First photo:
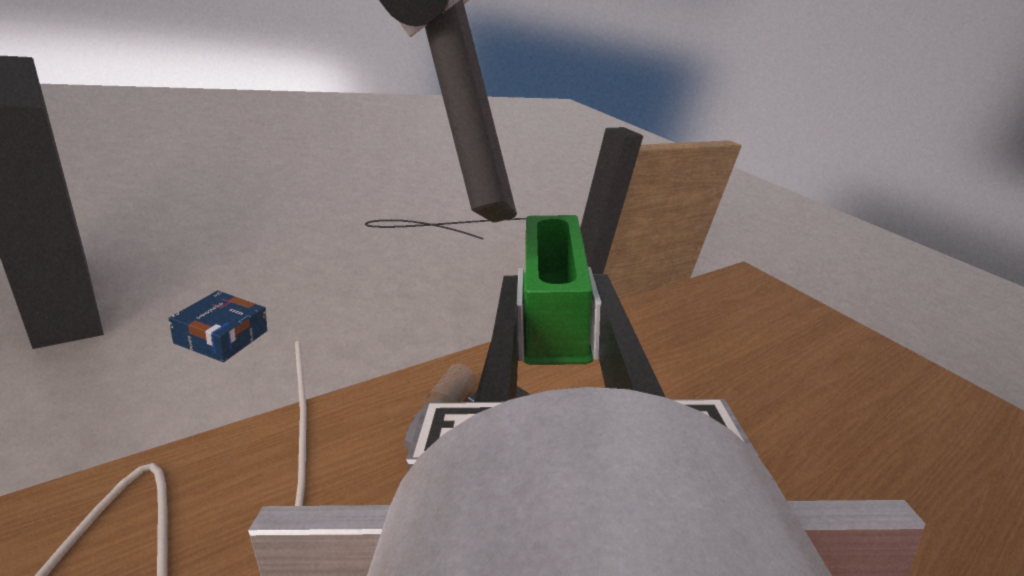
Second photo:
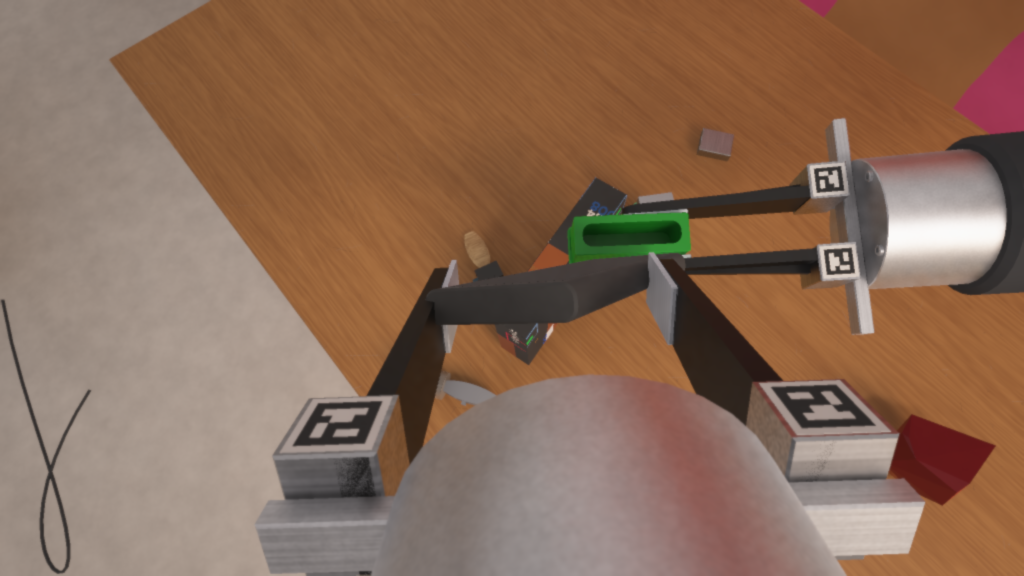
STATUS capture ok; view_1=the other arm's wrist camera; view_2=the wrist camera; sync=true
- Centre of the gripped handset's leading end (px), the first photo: (497, 214)
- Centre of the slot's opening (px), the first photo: (554, 247)
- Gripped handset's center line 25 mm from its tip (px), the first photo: (478, 139)
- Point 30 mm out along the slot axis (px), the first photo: (555, 158)
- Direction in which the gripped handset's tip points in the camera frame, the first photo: [0.25, 0.97, 0.03]
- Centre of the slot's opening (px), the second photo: (632, 233)
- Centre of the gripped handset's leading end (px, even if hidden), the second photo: (633, 267)
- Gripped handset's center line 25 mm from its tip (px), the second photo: (615, 272)
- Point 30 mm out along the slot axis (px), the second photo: (644, 215)
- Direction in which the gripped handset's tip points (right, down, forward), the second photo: [0.47, -0.12, 0.87]
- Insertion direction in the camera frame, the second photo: [0.02, 0.15, 0.99]
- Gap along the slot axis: 11.1 mm
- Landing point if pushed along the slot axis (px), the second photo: (629, 271)
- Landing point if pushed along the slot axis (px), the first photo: (498, 245)
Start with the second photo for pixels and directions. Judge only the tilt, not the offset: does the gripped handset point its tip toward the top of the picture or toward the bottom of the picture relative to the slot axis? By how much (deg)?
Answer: 14.3° up
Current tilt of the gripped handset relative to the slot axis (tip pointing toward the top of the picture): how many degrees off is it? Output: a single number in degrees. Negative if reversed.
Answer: 14.3
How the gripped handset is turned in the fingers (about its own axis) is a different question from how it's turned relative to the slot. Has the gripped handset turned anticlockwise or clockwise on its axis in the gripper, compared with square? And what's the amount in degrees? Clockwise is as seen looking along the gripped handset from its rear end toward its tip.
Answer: 3.8° anticlockwise
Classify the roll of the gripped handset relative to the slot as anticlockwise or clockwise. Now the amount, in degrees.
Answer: 0.0°
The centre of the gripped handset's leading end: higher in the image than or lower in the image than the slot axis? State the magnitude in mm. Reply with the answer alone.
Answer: 18.6 mm lower
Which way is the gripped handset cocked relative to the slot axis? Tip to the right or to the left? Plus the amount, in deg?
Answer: 27.3° right
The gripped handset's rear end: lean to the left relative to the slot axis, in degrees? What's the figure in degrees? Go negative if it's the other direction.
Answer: 27.3
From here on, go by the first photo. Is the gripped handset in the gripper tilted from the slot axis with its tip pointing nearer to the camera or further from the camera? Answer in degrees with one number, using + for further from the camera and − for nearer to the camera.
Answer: -28.9
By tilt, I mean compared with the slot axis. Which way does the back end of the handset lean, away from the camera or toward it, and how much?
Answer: Away from the camera, 28.9 degrees.
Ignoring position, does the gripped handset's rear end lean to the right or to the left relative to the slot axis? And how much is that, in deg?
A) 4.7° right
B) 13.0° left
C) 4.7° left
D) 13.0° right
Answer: B
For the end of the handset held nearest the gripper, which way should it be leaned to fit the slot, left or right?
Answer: right
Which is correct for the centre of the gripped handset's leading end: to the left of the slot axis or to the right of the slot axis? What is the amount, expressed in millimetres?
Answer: 18.5 mm left
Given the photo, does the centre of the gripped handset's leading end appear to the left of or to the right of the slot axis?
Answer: Left
